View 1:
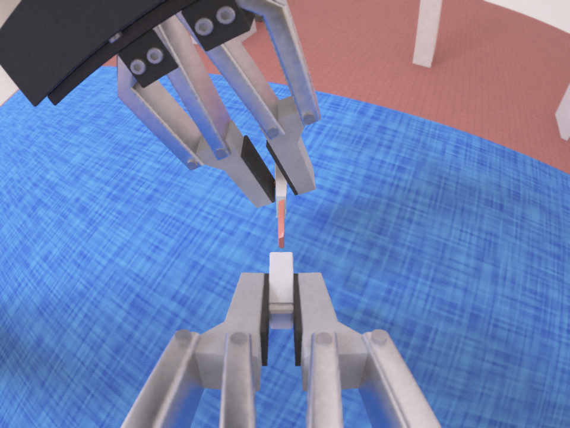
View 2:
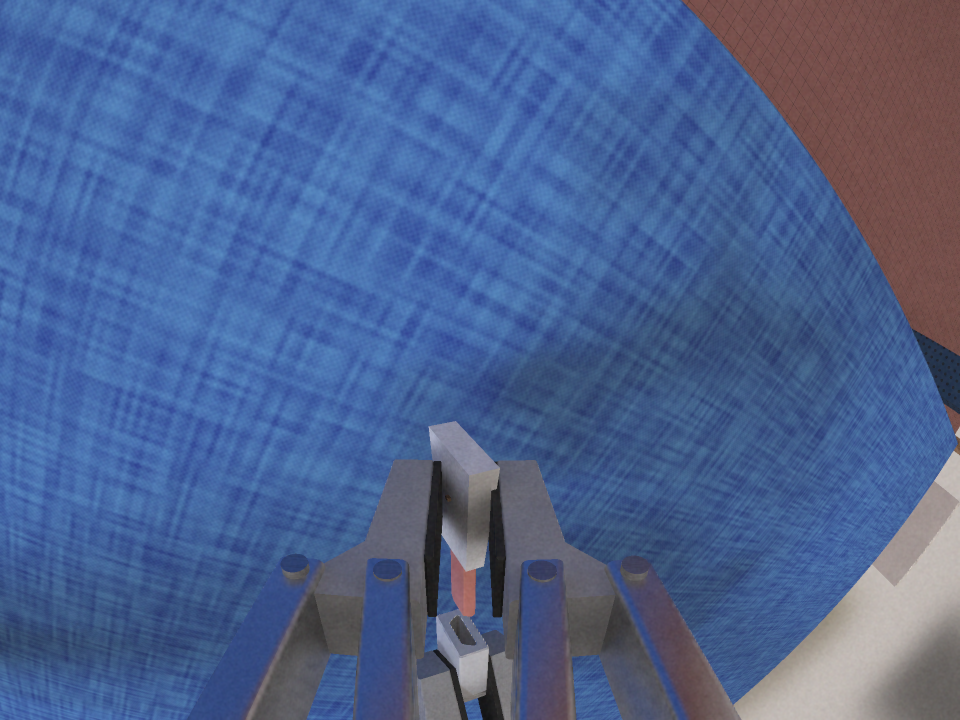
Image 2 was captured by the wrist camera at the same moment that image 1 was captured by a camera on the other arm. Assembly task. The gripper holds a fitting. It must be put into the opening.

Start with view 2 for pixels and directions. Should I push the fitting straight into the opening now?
Yes. It's lined up and straight, so push it straight in.
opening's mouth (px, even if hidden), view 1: x=281, y=263
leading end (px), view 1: x=281, y=242
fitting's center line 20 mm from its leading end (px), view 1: x=281, y=207
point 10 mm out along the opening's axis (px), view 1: x=281, y=243
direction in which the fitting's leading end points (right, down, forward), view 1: [0.00, 0.74, -0.68]
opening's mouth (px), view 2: x=461, y=631
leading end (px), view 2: x=461, y=606
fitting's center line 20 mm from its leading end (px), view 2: x=461, y=550
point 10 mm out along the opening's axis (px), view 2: x=461, y=607
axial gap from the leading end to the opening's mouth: 10.2 mm
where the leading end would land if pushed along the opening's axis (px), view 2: x=461, y=631
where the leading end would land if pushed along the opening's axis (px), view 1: x=281, y=263
